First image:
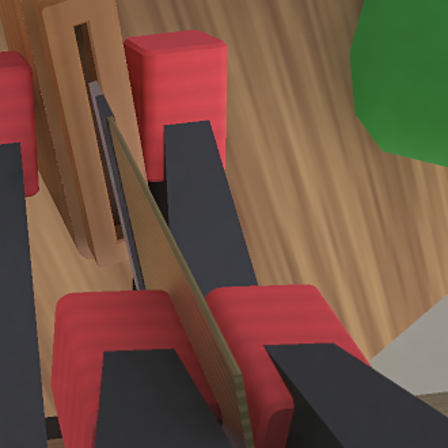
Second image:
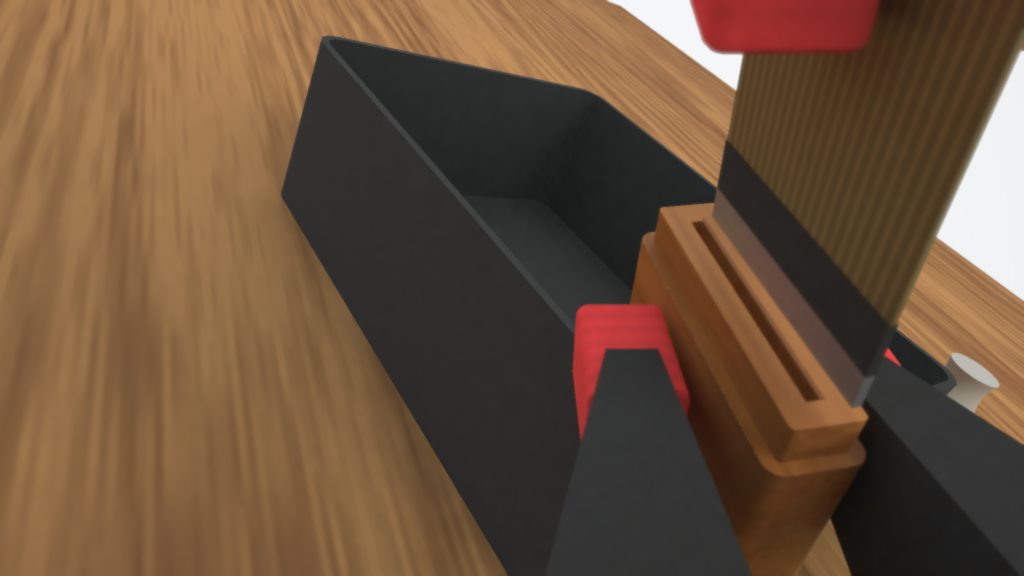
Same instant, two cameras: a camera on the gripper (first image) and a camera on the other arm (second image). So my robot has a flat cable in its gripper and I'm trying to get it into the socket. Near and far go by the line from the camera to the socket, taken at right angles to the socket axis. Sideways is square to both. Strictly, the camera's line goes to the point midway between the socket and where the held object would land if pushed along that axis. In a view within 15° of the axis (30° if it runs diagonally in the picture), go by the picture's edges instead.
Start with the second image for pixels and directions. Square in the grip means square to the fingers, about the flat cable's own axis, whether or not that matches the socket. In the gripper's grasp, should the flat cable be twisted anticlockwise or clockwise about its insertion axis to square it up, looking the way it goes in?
Clockwise
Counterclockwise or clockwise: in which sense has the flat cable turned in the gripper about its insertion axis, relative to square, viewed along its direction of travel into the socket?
Counterclockwise
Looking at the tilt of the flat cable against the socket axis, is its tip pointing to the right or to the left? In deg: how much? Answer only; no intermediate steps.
right, 3 degrees
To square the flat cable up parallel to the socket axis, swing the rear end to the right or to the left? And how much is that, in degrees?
right, 3 degrees
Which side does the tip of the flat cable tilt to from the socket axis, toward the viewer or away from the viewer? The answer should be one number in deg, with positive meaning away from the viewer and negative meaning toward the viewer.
3
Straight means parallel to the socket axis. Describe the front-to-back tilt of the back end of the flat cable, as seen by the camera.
Leaning toward the camera
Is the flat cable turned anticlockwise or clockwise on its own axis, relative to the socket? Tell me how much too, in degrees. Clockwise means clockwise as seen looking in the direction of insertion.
anticlockwise, 2 degrees
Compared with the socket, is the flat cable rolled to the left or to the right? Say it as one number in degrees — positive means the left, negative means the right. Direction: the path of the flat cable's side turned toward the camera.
-2
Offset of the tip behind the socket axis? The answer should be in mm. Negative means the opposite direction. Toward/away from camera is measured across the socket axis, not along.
-4.1
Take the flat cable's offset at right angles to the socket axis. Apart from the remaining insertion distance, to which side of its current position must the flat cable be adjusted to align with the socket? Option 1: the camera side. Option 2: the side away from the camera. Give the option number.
2
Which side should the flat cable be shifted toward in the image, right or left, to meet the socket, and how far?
Left, 2.7 mm
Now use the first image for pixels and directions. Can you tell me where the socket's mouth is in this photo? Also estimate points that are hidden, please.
(103, 139)
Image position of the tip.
(117, 190)
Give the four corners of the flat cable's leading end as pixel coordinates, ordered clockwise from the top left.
(89, 85), (97, 83), (142, 282), (135, 284)
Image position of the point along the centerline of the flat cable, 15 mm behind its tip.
(145, 254)
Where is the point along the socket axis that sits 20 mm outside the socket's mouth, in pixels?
(153, 214)
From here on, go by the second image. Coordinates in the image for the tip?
(775, 297)
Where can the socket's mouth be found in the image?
(747, 296)
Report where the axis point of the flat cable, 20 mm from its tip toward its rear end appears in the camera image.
(826, 118)
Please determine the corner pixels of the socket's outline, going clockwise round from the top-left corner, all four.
(691, 219), (702, 218), (821, 397), (806, 399)
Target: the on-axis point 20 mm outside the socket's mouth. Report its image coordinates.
(801, 133)
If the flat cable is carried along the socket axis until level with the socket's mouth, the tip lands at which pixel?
(764, 327)
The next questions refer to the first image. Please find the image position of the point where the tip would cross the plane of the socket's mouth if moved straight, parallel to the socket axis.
(107, 175)
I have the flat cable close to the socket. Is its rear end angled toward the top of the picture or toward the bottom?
Bottom
